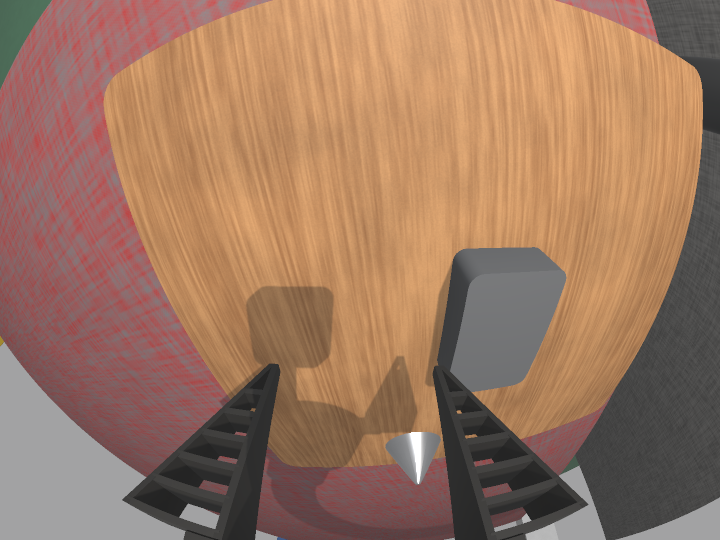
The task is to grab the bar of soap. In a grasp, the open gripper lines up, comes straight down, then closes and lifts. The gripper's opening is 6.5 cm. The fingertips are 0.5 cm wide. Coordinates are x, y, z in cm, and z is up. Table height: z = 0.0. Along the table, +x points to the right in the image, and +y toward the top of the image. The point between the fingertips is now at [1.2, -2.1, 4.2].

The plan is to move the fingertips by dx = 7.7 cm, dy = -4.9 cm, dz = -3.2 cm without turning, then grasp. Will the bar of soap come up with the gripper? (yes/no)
no
